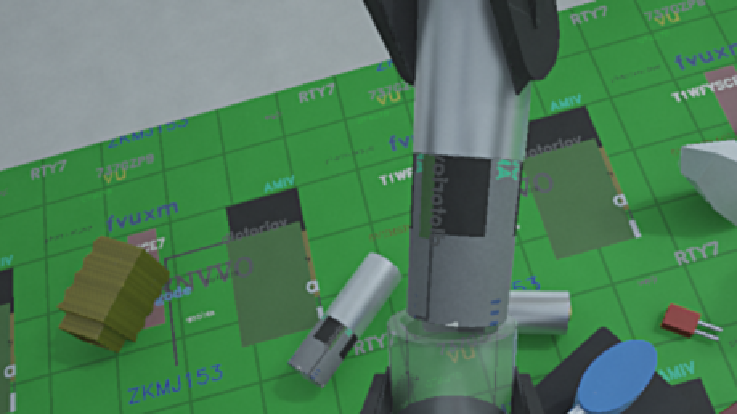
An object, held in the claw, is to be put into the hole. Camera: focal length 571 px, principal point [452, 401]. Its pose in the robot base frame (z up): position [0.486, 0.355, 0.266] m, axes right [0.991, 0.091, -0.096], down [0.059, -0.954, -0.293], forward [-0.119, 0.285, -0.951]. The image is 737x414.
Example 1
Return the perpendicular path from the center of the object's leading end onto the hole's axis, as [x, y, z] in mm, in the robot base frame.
[-2.8, 9.0, -9.5]

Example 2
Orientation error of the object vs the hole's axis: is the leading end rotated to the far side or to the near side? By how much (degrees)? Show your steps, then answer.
If it were straight, the object would be seen about 72° from end-on
It's seen about 76° from end-on
Its tail end leans 76 - 72 = 4° to the far side, so its leading end points to the near side
So: near side, 4°

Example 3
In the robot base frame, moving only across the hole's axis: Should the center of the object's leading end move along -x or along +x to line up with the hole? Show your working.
Move right ≈ -1.1 mm, along [0.99, 0.09, -0.09]
Move to the far side ≈ 13.3 mm, along [-0.13, 0.68, -0.72]
x: -1.1 × 0.99 + 13.3 × -0.13 = -2.8 mm
So: -x

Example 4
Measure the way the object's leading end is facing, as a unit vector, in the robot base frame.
[-0.06, -0.78, -0.62]

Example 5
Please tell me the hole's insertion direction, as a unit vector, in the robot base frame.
[0.00, -0.73, -0.69]

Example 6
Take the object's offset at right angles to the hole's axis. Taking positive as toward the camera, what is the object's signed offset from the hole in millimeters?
+13.3 mm

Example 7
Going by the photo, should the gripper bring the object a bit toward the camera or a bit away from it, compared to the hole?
A bit away from the camera, 13.3 mm.

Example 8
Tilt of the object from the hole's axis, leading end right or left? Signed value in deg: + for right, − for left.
-4

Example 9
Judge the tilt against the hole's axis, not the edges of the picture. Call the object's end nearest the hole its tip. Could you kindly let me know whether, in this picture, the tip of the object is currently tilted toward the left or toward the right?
The tip is tilted toward the left.

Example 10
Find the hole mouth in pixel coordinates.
[452, 321]

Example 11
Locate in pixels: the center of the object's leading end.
[456, 315]

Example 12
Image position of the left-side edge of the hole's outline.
[405, 321]

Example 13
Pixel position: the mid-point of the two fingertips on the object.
[482, 76]

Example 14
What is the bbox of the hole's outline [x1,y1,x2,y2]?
[405, 307, 498, 336]

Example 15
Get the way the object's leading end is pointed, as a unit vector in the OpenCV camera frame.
[-0.07, 0.92, 0.38]

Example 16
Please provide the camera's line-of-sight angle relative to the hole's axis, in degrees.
71°

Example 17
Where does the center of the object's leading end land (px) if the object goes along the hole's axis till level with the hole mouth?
[456, 341]

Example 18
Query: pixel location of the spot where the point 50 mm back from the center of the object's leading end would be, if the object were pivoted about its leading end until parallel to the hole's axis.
[457, 31]
